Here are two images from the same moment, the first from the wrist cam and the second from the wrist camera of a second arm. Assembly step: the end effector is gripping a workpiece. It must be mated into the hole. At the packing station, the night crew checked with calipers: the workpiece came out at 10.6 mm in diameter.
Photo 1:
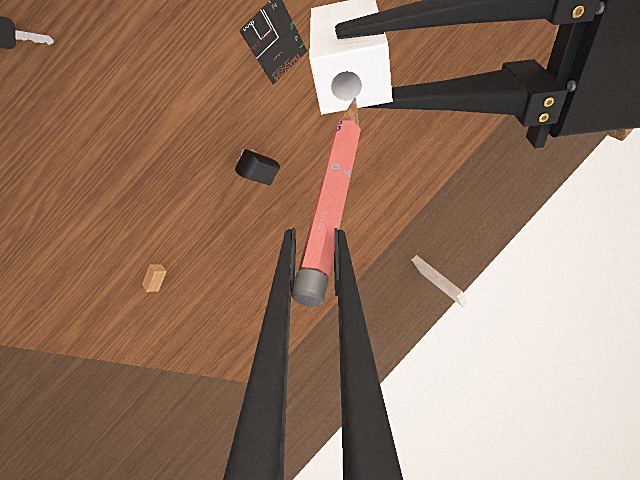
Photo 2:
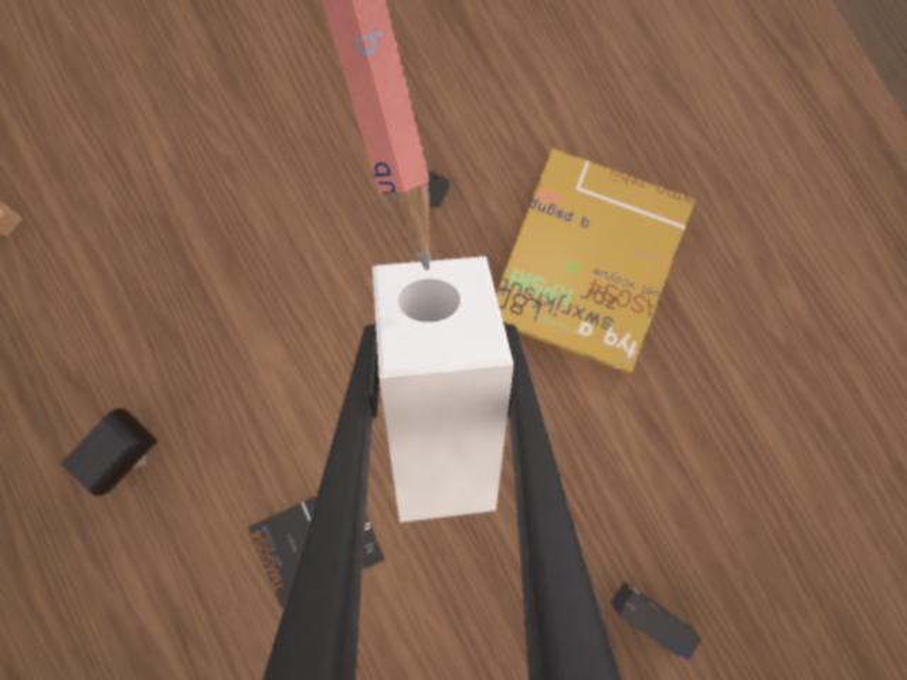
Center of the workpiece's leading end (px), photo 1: [355, 98]
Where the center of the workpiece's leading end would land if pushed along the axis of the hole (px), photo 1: [353, 85]
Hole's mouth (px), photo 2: [429, 299]
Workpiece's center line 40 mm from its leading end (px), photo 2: [369, 56]
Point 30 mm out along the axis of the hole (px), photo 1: [350, 121]
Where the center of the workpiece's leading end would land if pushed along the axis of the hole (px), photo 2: [428, 310]
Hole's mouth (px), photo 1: [346, 86]

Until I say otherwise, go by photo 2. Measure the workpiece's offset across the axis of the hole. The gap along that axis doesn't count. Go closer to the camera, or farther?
Farther.
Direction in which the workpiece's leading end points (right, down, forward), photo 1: [0.20, -0.84, 0.50]

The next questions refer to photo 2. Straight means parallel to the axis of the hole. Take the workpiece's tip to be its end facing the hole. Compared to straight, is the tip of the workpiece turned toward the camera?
Yes

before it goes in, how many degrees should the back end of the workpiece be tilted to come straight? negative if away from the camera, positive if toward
+14°
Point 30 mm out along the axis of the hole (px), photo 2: [424, 180]
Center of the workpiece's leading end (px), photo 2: [427, 269]
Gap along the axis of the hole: 11.6 mm

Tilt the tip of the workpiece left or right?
Left
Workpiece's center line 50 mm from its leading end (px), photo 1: [333, 190]

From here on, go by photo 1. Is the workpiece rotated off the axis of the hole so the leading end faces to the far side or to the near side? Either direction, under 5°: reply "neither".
Near side

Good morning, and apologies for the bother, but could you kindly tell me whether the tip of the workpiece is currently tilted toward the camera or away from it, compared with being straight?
Toward
